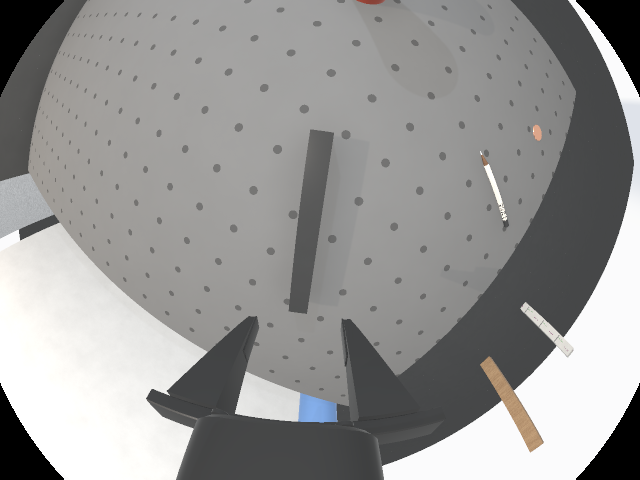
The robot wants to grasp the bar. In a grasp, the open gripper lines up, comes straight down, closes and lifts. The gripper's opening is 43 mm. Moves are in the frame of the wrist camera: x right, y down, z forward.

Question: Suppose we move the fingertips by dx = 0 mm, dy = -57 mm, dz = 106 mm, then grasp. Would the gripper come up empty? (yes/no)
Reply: no

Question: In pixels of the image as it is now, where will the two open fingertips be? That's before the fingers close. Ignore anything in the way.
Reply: (286, 225) and (330, 225)

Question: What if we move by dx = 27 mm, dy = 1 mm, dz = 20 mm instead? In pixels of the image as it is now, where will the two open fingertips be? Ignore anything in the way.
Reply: (310, 313) and (381, 312)

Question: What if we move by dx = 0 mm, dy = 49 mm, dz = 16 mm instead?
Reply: (271, 378) and (336, 381)

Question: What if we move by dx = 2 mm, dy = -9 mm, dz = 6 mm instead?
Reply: (264, 302) and (344, 304)

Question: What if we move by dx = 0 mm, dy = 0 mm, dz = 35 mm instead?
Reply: (272, 303) and (336, 304)

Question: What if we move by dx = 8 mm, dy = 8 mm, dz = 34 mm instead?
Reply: (284, 315) and (348, 316)

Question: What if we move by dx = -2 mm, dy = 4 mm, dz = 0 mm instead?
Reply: (255, 328) and (336, 331)

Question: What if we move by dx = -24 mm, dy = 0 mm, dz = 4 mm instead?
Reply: (219, 315) and (294, 321)

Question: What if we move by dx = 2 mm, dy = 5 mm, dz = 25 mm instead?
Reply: (272, 314) and (340, 316)
